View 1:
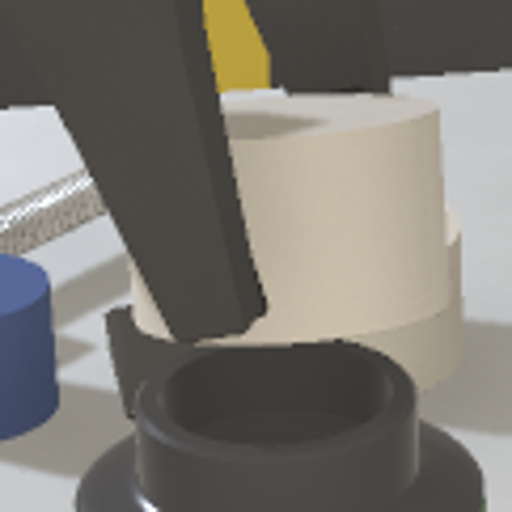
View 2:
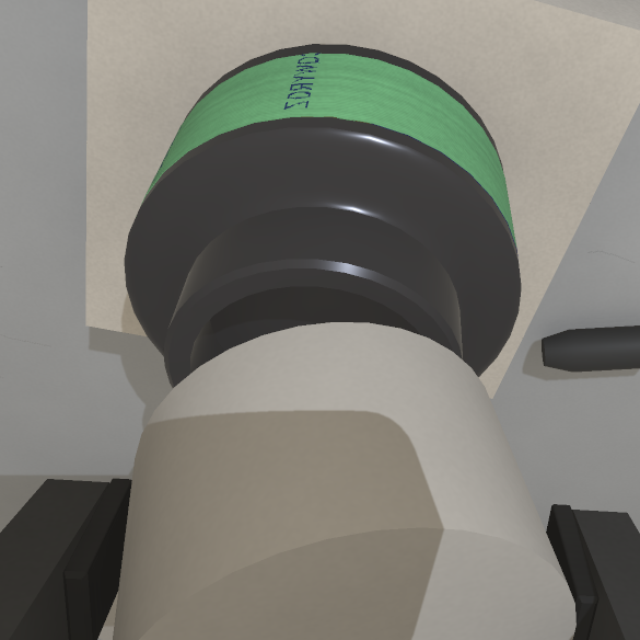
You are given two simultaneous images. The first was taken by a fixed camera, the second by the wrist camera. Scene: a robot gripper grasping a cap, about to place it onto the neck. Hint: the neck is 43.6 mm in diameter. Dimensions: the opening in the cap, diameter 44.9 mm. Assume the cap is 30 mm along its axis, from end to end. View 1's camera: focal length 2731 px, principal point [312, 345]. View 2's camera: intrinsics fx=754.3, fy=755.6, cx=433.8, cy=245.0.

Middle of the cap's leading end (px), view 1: [292, 311]
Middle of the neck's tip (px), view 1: [275, 391]
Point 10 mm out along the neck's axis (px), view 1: [272, 332]
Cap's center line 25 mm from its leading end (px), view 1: [280, 148]
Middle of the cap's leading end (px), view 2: [324, 462]
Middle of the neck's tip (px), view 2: [315, 378]
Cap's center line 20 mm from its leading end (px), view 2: [344, 596]
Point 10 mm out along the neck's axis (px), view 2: [307, 434]
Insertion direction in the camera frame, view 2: [-0.02, -0.61, 0.79]
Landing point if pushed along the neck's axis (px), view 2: [332, 390]
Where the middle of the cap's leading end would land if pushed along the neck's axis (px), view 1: [295, 386]

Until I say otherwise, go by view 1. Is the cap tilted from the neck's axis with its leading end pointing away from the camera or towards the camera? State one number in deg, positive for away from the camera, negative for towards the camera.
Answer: -13

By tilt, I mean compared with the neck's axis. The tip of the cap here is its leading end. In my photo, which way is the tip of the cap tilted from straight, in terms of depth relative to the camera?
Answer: Toward the camera

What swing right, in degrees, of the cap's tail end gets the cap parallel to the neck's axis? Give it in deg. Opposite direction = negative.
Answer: 2

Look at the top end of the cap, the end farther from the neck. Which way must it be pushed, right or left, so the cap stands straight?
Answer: Right

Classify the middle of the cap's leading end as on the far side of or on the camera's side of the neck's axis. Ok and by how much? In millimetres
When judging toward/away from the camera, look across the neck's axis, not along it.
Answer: Far side, 1.6 mm

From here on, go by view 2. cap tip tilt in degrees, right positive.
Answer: -11

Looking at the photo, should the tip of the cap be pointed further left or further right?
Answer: It should be pointed further right.
